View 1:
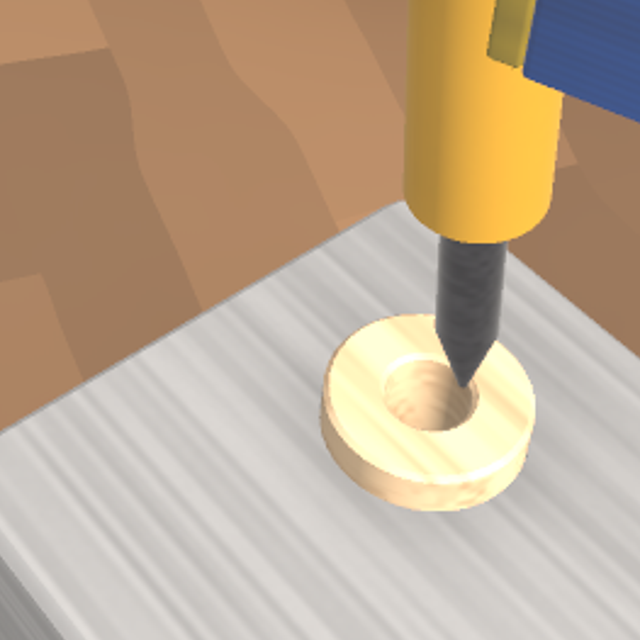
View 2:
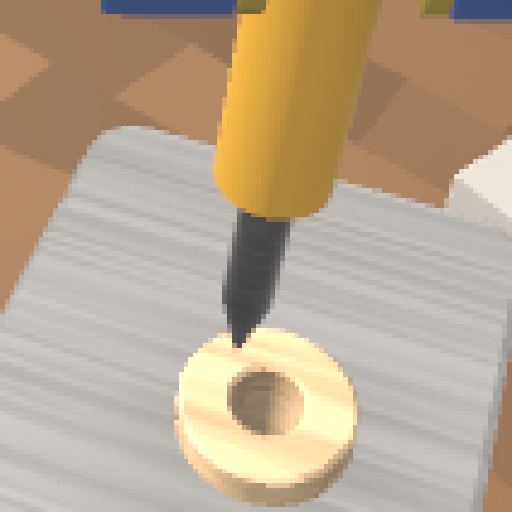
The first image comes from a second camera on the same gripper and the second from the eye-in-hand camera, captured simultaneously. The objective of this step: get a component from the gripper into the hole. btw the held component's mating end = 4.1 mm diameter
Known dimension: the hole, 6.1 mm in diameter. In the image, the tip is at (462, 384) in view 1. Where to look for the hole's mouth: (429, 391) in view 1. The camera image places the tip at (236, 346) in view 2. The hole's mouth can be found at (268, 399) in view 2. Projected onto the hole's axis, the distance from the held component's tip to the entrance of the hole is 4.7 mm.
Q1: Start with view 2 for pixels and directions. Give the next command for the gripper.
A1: Swing the component's tail end 3° to the left and 4° toward the viewer, pivoting on its tip. Shift the component 3 mm to the right and 1 mm toward the viewer. Then slide it straight in.
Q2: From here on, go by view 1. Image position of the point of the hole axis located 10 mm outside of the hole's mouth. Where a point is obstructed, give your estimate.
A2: (445, 297)
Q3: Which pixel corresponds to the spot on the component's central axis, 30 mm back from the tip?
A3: (486, 50)
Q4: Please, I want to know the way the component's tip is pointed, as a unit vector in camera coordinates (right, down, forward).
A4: [0.10, 0.73, 0.68]
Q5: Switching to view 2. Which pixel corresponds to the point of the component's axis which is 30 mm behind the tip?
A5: (299, 56)
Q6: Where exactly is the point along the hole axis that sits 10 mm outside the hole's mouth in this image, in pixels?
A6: (280, 326)
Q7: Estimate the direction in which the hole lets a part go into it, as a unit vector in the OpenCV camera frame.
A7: [0.02, 0.74, 0.67]
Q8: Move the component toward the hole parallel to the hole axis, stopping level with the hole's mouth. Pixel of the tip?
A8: (232, 380)
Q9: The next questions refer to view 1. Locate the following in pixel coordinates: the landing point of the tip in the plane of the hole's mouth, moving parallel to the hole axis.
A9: (454, 426)
